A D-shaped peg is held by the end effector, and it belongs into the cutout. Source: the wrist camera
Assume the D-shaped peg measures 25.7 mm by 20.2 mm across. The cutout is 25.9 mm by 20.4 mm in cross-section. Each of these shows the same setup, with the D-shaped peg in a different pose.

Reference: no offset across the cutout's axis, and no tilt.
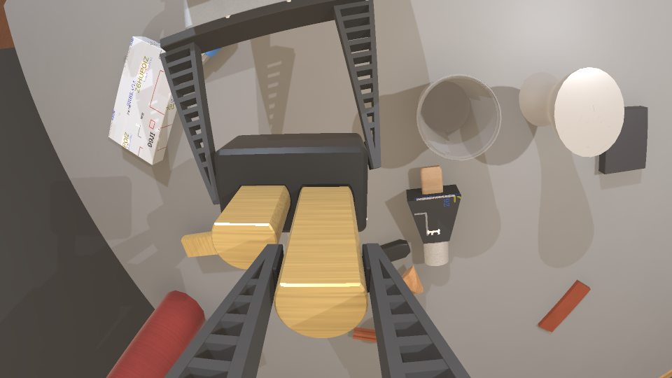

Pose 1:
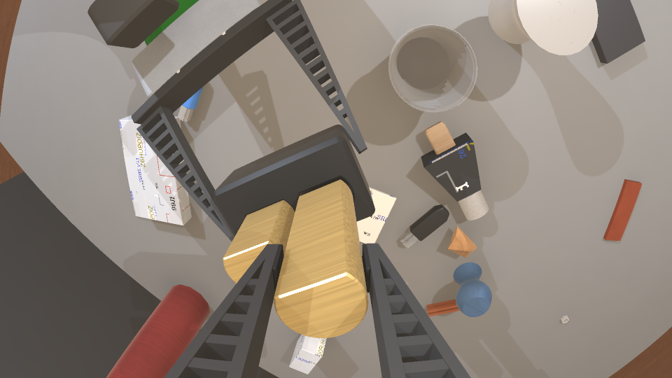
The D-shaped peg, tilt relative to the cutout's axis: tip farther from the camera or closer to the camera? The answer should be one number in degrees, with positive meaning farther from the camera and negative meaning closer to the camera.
0
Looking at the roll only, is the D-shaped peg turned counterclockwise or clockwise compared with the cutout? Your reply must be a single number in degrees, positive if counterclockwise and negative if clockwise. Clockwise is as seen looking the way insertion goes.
0
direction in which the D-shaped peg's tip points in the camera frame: [-0.01, -0.34, 0.94]
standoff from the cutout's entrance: 3 mm

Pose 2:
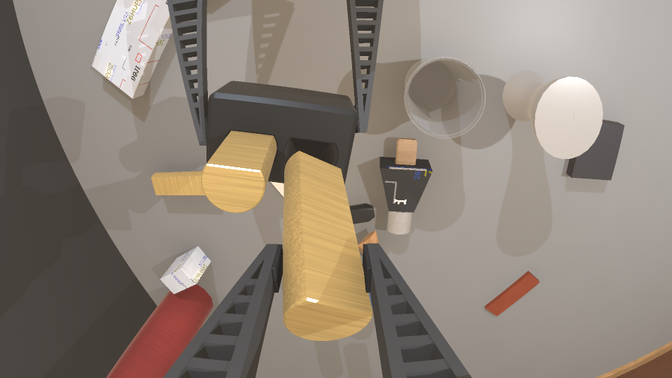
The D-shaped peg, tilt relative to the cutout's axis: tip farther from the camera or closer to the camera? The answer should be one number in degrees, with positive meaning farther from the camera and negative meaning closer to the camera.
-9
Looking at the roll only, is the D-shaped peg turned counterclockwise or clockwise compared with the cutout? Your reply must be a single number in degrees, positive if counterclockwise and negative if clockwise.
-20
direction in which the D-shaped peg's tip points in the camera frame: [-0.11, -0.59, 0.80]
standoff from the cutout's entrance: 16 mm

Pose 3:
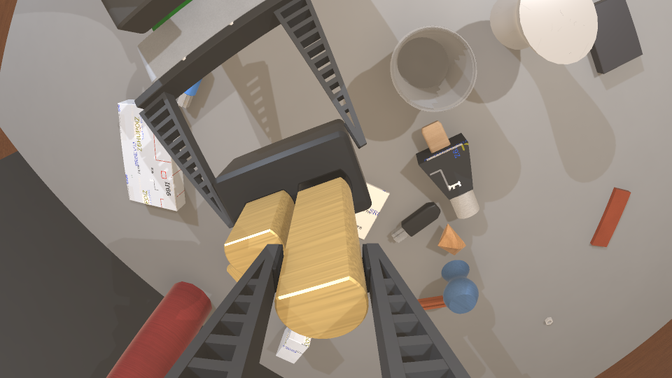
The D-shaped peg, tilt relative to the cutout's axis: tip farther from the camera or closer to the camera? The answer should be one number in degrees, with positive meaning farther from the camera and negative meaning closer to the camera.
0
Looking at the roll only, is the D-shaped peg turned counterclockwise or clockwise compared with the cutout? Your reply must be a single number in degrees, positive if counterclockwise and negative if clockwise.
0
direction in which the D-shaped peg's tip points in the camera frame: [-0.02, -0.37, 0.93]
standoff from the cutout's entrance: 9 mm

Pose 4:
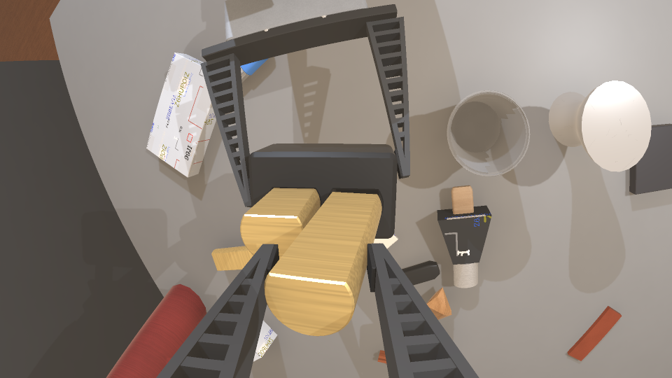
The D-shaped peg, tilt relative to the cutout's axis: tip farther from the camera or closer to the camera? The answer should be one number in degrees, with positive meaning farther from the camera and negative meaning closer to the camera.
-3
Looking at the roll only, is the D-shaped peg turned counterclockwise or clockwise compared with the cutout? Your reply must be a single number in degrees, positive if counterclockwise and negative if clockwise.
0
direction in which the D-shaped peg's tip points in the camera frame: [0.22, -0.28, 0.94]
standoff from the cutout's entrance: 4 mm

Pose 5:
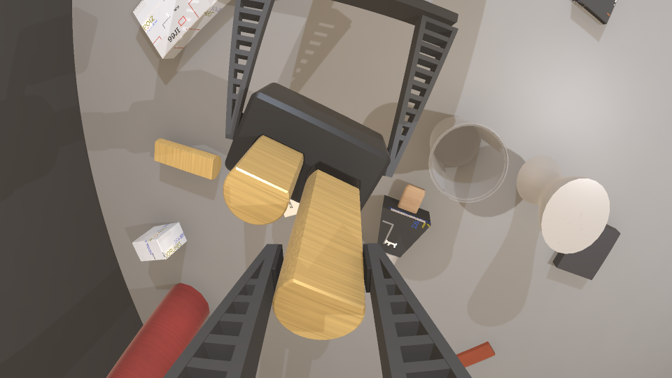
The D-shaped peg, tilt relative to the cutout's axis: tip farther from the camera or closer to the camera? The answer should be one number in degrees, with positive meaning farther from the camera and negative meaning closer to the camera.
0
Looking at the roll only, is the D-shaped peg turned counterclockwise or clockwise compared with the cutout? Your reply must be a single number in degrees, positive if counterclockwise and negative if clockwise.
0
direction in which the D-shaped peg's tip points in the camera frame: [0.04, -0.42, 0.91]
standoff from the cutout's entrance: 8 mm

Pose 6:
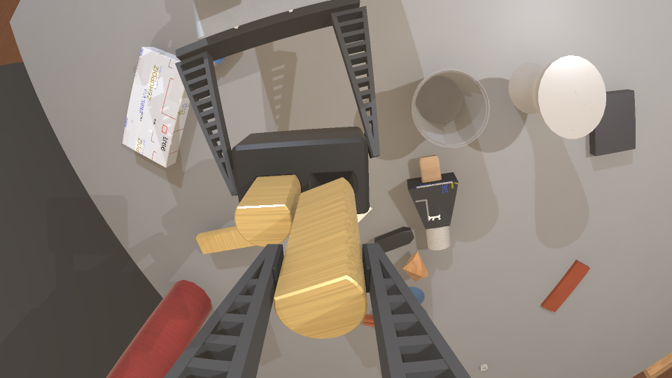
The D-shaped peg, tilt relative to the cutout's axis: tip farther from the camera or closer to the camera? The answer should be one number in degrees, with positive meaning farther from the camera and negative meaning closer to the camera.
-2
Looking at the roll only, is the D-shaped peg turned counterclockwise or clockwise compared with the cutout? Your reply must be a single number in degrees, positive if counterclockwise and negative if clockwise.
+19
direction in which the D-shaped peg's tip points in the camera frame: [0.00, -0.36, 0.93]
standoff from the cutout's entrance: 23 mm

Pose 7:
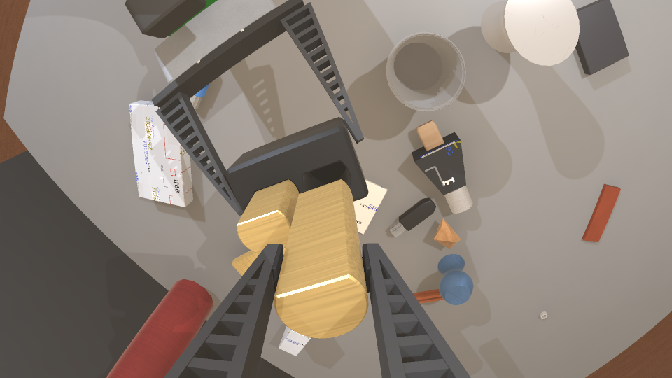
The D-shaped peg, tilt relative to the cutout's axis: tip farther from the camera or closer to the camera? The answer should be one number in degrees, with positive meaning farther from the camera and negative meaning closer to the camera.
0
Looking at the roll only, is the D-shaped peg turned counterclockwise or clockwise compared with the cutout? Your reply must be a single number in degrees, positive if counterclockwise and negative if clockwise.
0
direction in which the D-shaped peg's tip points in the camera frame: [-0.01, -0.35, 0.94]
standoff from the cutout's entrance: 29 mm
